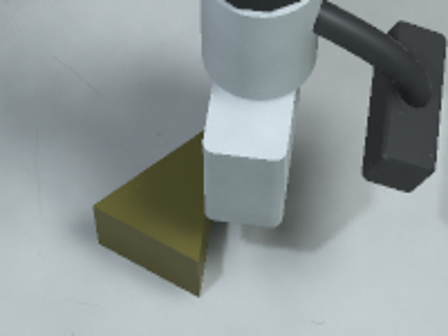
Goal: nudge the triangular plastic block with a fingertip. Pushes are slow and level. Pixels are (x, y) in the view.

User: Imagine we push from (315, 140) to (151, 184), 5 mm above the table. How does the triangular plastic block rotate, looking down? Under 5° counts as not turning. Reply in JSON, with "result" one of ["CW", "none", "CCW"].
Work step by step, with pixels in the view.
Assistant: In the view, it goes mostly left.
The center of mass is at (172, 213). Projected to the push's height, it's at (173, 228).
The push's line passes above the center of mass.
Pushing left, above the center of mass, turns it counterclockwise.
Answer: {"result": "CCW"}
